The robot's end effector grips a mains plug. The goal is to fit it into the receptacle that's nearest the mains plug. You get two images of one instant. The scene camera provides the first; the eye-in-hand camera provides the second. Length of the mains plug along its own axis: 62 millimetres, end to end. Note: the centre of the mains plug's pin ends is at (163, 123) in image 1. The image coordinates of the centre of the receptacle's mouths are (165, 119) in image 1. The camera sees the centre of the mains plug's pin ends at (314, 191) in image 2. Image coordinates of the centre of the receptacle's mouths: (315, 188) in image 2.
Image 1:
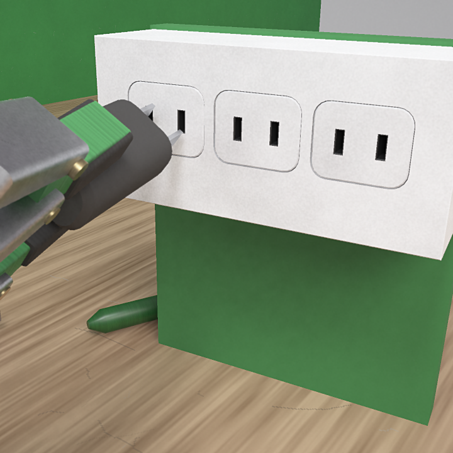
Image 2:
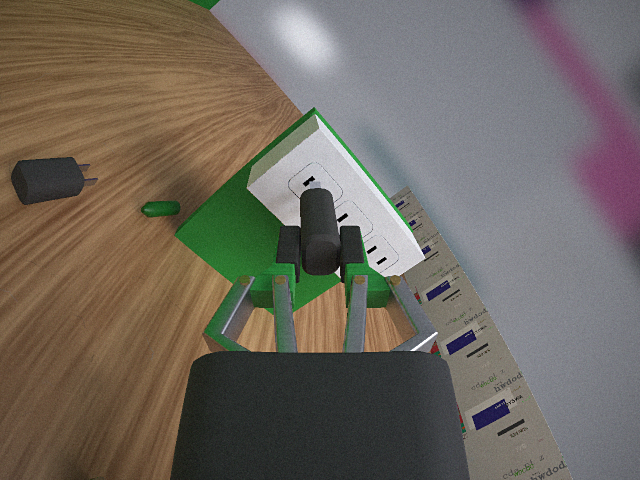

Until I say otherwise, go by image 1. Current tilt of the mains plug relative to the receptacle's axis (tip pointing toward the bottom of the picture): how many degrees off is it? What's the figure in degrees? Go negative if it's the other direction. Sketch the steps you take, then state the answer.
Tip at (163, 123)
10 mm back along its center line: (148, 132)
If it were straight, that would be at (146, 129)
The difference has a component of 2.8 px toward the bottom of the picture
At about 3.15 px/mm, that's 2.8 / 3.15 = 0.9 mm
Its rear end leans asin(0.9 / 10) = 5° that way, so its tip points toward the top of the picture
Answer: -5
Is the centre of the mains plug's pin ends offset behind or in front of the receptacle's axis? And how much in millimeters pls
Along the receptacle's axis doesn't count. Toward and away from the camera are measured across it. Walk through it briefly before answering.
Image 1: tip at (163, 123), receptacle at (165, 119)
Image 2: tip at (314, 191), receptacle at (315, 188)
Let g be the gap along the axis, d the offset away from image 1's camera, and s the offset downward in image 1
s ≈ 1.2 mm
In image 1 it looks 1.0 mm out along the axis: 0.56 g + 0.83 d = 1.0
In image 2 it looks 1.7 mm out along the axis: 0.42 g - 0.55 d + 0.72 s = 1.7
Solving: g = 1.9 mm, d = -0.1 mm
Answer: in front, 0.1 mm
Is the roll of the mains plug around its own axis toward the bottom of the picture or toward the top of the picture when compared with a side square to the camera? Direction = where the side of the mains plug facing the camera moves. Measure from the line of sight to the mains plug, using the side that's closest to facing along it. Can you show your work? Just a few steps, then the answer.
Across its tip, its midline runs from (148, 109) to (178, 138)
Square to the camera, that would run from (152, 105) to (173, 142)
So it's rolled about 21° toward the top of the picture
Answer: up
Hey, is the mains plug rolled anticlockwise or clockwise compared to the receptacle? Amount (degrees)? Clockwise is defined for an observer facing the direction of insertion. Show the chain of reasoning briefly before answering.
Across its tip, its midline runs from (148, 109) to (178, 138)
Matched to the receptacle, that would run from (145, 121) to (182, 126)
So it's rolled about 39° clockwise
Answer: clockwise, 39°
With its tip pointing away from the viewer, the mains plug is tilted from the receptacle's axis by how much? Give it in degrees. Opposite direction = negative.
2
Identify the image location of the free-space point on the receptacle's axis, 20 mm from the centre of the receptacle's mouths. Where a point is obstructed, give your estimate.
(130, 131)
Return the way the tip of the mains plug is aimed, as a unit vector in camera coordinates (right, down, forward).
[0.40, -0.40, 0.83]
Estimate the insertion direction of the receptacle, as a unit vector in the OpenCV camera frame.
[0.45, -0.32, 0.83]
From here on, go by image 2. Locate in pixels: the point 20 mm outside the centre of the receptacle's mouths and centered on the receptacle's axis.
(318, 203)
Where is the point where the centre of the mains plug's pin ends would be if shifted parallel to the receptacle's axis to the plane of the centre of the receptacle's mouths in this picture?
(314, 190)
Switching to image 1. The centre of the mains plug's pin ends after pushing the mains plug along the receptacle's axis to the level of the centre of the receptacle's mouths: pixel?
(166, 122)
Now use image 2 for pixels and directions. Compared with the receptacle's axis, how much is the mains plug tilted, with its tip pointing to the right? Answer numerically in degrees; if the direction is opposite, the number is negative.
2
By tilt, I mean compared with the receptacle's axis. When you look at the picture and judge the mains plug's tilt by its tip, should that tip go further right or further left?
The tip should go further left.
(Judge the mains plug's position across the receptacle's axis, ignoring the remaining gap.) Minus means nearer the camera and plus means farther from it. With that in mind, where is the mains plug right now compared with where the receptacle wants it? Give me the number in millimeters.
+1.0 mm
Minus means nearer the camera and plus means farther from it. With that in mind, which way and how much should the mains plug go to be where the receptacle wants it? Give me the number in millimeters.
-1.0 mm
